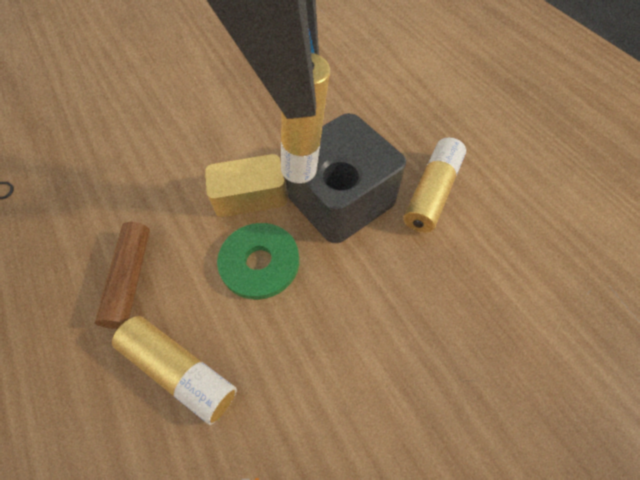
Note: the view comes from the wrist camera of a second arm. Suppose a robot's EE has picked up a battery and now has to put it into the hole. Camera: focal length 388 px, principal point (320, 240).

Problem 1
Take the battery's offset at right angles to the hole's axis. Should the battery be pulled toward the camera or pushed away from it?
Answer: pulled

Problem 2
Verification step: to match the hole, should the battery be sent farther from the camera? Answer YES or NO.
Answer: NO

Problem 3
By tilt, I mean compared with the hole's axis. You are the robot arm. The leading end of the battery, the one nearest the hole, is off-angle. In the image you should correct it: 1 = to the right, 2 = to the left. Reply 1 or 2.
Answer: 1

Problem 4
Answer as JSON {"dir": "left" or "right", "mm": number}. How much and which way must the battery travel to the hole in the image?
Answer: {"dir": "right", "mm": 25.0}

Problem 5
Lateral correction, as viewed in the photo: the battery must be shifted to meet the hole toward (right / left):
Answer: Right
